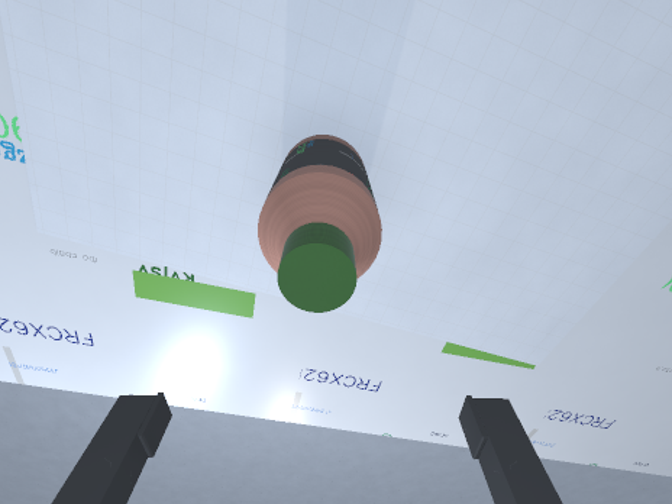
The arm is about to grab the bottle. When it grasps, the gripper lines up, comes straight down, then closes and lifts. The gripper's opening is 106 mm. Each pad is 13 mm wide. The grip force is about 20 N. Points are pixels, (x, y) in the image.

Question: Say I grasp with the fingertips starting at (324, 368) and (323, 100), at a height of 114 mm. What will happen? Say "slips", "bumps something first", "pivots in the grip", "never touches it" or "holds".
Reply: holds
